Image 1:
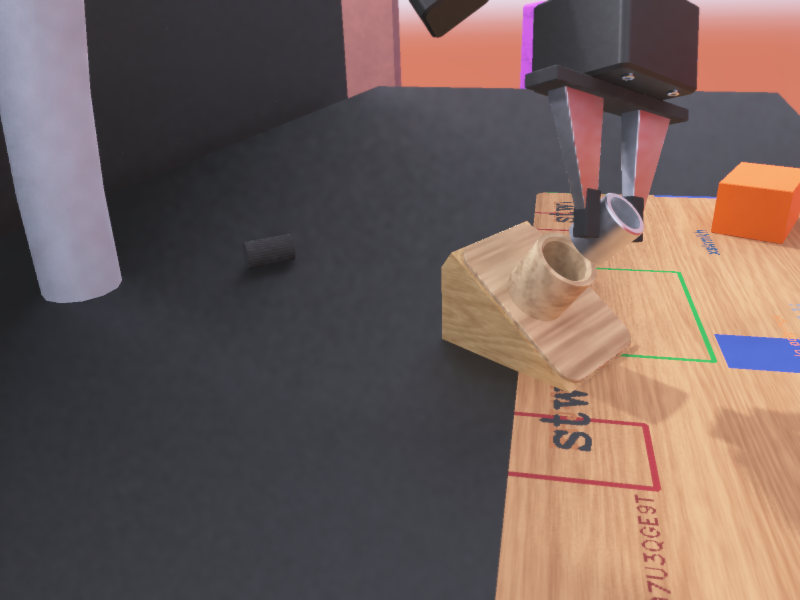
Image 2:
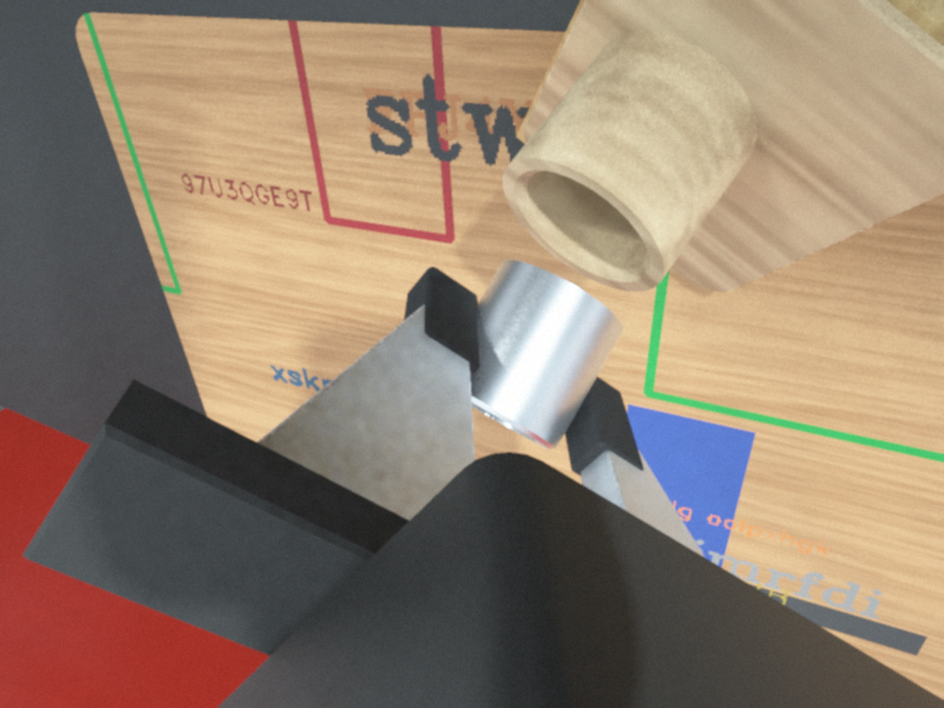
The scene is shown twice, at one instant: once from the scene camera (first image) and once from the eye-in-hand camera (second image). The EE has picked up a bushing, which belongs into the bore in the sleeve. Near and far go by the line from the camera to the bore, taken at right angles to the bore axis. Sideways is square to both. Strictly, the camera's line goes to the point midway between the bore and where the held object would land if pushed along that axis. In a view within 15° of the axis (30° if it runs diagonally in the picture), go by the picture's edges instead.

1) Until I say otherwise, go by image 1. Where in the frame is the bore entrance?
[566, 258]
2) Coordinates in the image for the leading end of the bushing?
[588, 243]
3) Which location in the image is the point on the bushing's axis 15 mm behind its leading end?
[612, 223]
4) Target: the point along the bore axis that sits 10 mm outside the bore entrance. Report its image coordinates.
[579, 244]
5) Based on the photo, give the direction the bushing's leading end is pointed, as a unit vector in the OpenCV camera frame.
[-0.53, 0.53, 0.66]
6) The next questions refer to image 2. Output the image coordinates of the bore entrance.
[579, 229]
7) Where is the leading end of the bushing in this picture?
[561, 297]
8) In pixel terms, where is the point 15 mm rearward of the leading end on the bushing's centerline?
[516, 375]
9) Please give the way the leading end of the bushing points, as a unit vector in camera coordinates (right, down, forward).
[0.50, -0.86, 0.10]
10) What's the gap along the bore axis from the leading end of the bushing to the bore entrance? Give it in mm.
10.9 mm
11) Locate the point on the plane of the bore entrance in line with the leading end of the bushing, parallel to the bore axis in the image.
[597, 248]
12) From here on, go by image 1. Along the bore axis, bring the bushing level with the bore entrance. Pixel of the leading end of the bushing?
[574, 258]
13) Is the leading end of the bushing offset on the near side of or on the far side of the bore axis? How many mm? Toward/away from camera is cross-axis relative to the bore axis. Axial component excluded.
4.1 mm to the far side
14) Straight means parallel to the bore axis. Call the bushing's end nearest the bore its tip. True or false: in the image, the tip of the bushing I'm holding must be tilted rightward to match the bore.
True
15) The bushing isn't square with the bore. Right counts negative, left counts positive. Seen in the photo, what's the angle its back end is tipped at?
-7.8°
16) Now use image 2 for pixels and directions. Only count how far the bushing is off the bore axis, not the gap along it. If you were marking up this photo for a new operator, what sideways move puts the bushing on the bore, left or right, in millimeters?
Left, 4.4 mm
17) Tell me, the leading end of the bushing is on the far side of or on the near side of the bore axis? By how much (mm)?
1.9 mm to the far side
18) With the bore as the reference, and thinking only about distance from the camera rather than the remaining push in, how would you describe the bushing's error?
Further from the camera than the target
